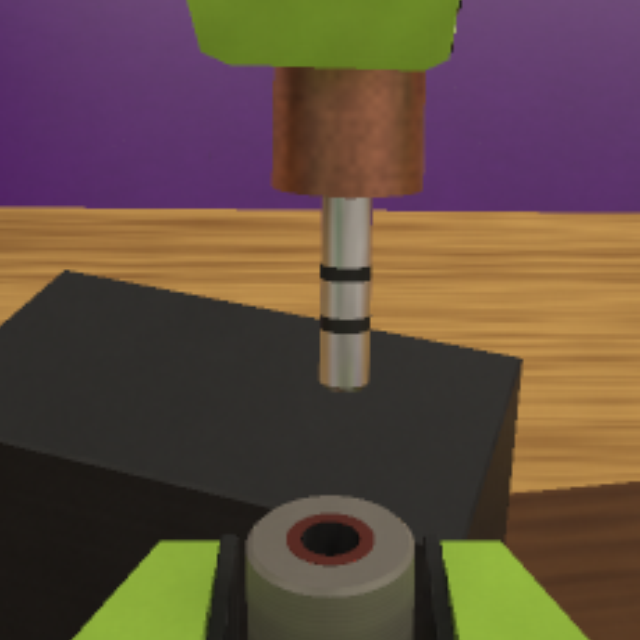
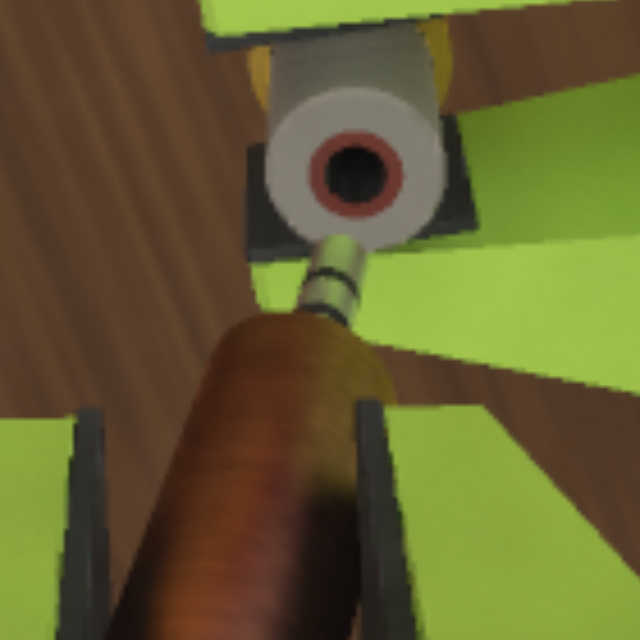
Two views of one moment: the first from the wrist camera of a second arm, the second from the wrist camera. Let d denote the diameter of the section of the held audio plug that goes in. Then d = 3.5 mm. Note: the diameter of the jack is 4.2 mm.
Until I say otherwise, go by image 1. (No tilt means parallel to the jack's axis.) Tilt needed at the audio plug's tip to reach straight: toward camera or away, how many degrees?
Away, 10°

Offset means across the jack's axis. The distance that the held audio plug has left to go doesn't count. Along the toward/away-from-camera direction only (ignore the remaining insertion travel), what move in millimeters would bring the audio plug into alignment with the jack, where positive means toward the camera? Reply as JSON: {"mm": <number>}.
{"mm": 1}

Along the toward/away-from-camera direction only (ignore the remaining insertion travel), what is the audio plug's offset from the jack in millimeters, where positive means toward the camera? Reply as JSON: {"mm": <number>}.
{"mm": -1}

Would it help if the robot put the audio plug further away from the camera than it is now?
No

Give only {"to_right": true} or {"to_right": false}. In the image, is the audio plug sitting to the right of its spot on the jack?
{"to_right": true}

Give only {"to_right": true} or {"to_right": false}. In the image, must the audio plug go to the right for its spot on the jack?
{"to_right": false}
